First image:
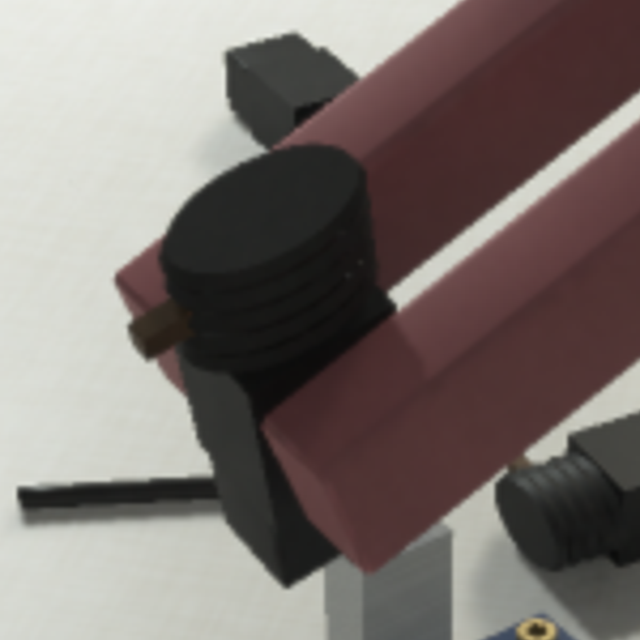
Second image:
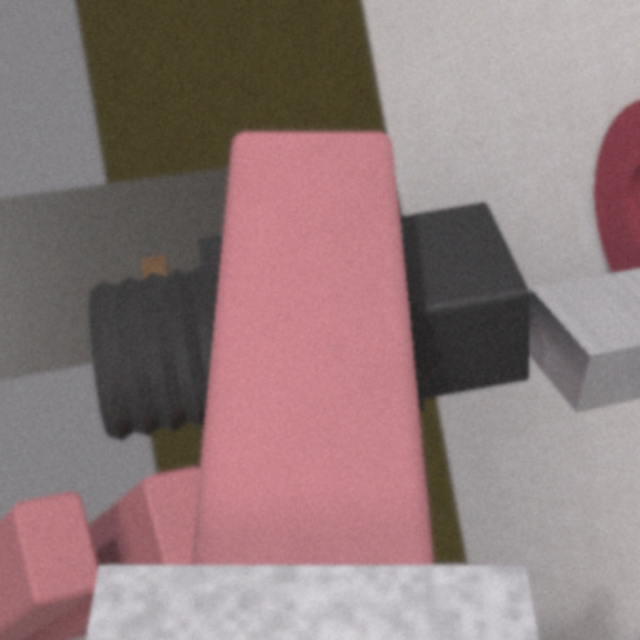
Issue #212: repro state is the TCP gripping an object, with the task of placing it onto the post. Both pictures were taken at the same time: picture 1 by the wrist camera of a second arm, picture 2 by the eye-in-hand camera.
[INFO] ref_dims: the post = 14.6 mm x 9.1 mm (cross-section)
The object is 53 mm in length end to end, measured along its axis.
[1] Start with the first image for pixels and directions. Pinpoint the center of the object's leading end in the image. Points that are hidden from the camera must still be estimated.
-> (318, 515)
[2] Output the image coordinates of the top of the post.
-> (387, 533)
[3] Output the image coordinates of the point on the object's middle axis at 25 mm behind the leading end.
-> (293, 383)
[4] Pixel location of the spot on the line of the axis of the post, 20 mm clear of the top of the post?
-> (386, 402)
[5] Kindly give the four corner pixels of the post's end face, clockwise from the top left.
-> (322, 536), (412, 497), (453, 530), (361, 571)
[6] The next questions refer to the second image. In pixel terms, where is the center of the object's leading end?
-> (507, 288)
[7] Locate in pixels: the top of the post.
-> (553, 349)
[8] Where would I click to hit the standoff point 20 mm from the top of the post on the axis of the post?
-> (411, 377)
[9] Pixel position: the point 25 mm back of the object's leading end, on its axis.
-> (316, 322)
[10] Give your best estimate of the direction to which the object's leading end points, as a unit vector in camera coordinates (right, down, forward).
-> [0.98, -0.17, 0.07]
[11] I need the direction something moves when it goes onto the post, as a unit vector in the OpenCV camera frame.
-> [0.93, -0.15, 0.34]
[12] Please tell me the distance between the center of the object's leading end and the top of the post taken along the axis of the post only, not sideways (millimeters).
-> 3.4 mm
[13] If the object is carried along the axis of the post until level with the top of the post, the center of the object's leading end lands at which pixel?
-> (530, 284)
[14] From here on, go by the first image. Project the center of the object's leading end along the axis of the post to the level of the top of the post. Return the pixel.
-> (319, 536)
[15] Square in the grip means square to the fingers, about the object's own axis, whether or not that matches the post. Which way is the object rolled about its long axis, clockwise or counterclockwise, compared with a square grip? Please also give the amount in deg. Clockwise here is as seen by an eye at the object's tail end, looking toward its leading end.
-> 0°
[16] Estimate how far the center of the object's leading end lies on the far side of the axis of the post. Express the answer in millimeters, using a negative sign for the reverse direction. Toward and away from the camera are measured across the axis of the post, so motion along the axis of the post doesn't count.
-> -0.1
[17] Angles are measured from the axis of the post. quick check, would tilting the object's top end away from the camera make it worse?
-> no
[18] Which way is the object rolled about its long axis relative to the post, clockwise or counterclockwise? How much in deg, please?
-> 0°
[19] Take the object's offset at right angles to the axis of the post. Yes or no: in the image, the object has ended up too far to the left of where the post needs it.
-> Yes
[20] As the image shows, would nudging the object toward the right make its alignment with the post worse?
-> No
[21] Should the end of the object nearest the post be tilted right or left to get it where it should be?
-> left
